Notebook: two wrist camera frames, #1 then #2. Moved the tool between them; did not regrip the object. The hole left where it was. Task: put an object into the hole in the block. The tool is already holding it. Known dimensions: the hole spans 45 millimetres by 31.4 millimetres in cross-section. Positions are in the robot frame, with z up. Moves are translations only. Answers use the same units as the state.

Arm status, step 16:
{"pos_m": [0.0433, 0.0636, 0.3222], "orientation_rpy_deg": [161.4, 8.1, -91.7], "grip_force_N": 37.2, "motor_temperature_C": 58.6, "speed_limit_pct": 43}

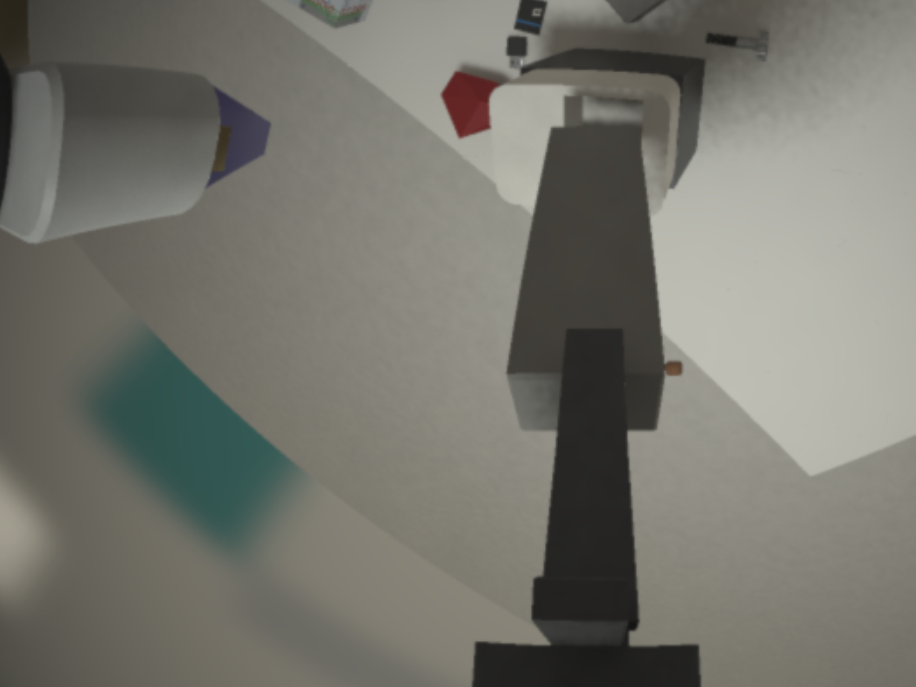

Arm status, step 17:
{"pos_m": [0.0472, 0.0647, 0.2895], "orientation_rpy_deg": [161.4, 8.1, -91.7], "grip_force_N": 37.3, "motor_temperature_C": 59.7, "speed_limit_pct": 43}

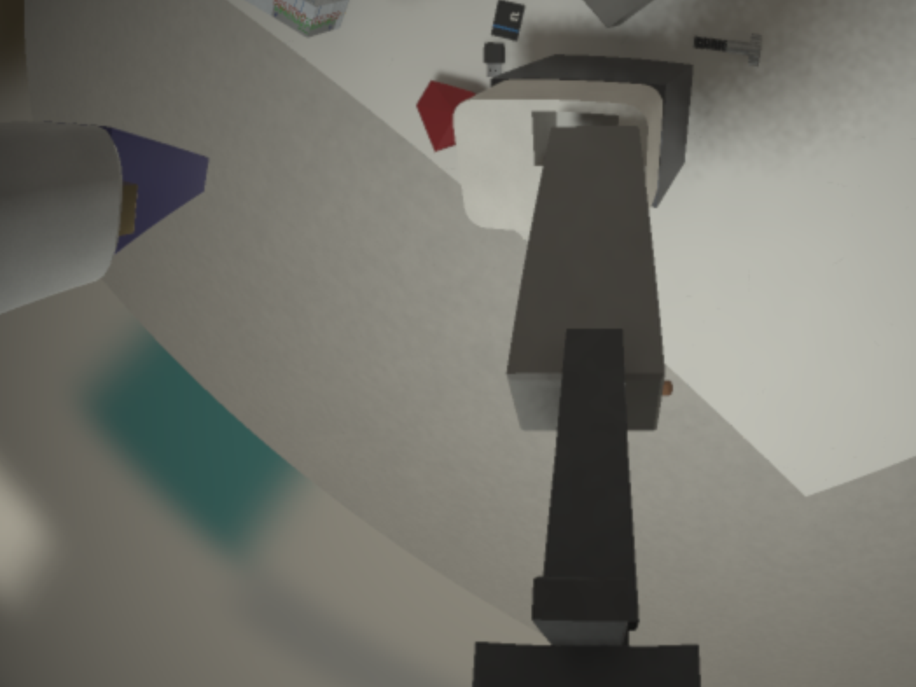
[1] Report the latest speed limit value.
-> 43%
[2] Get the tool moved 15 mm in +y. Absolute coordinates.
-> [0.0472, 0.0797, 0.2895]
